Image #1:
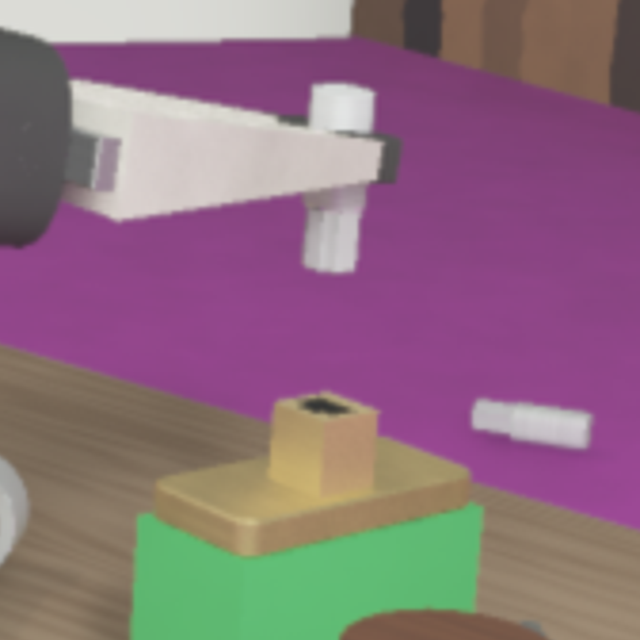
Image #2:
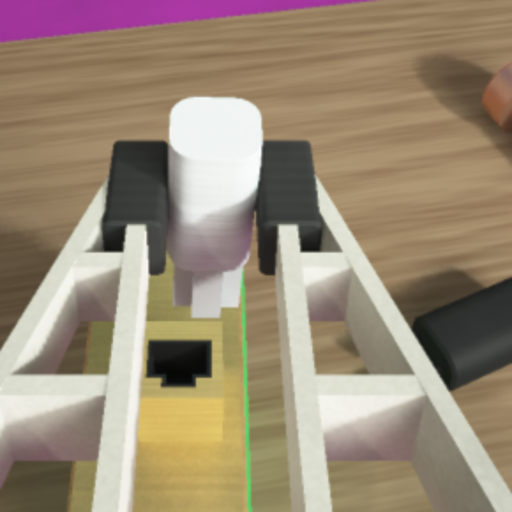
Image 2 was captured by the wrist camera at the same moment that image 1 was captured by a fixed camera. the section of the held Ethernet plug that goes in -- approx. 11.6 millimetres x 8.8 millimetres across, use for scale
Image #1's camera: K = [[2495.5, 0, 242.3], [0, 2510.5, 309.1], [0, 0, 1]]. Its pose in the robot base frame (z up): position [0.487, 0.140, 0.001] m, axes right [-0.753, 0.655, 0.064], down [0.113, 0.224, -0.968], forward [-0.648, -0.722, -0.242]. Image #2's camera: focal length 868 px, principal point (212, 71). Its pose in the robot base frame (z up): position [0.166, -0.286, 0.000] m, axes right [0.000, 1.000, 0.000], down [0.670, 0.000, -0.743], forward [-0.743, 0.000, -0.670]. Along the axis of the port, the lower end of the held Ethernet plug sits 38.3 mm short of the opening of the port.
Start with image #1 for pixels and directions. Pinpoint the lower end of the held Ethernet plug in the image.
(328, 265)
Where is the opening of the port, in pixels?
(326, 406)
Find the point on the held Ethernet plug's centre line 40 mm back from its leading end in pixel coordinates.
(342, 103)
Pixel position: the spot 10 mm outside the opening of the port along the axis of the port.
(328, 367)
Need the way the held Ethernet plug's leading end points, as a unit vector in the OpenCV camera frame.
[-0.08, 0.96, 0.28]
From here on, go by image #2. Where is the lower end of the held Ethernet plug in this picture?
(205, 291)
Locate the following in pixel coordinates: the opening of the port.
(179, 358)
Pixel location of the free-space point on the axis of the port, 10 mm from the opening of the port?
(178, 333)
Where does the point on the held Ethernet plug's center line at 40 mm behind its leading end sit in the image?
(214, 141)
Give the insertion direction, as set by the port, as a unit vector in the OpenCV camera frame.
[0.00, 0.74, 0.67]
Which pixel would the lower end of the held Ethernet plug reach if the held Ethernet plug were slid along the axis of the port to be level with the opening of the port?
(206, 395)
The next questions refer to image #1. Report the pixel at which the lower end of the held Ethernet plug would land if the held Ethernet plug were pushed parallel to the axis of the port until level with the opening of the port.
(317, 417)
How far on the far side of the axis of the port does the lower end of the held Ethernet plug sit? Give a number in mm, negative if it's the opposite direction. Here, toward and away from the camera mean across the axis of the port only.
-10.2
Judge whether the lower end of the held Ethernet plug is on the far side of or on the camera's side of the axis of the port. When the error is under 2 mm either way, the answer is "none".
Camera's side
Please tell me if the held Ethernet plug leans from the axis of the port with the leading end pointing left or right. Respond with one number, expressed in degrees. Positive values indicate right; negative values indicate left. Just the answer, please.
-1
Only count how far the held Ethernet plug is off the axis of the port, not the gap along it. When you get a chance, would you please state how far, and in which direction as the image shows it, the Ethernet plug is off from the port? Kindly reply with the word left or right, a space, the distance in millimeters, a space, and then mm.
left 2.0 mm
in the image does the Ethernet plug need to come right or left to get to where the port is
right
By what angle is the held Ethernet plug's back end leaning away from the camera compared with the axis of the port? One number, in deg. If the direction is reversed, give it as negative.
-2
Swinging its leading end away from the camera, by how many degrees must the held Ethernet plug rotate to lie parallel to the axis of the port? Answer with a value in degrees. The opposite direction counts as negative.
-2
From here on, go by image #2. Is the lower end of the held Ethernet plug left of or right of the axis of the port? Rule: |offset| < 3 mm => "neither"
Right
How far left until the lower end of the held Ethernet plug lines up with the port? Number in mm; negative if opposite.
5.6
